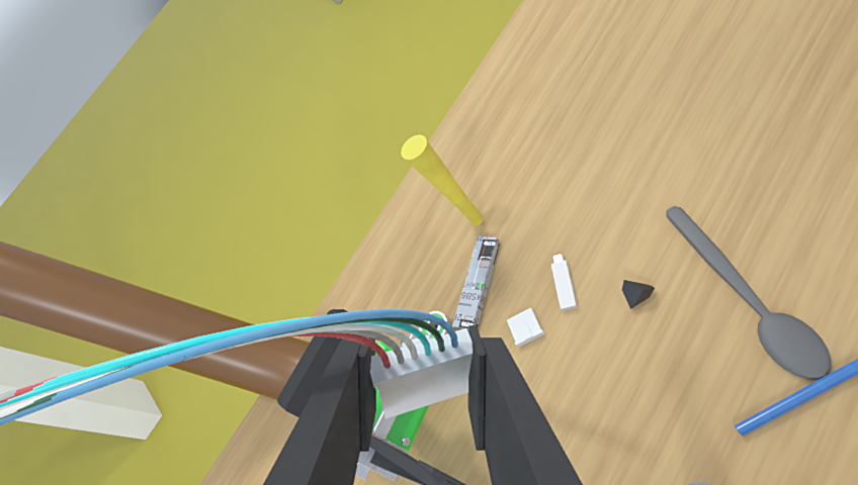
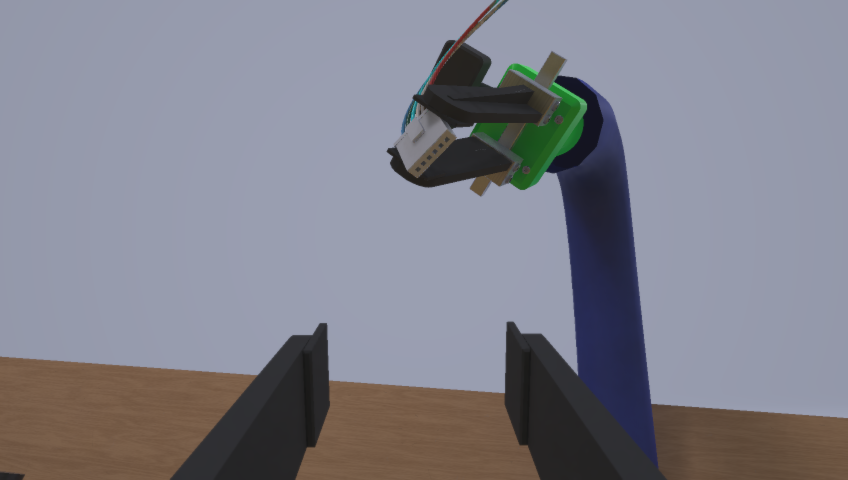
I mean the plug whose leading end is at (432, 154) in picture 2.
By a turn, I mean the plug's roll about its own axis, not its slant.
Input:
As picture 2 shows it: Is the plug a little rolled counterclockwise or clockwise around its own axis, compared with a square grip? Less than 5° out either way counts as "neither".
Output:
clockwise

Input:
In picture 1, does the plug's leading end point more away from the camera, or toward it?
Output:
away
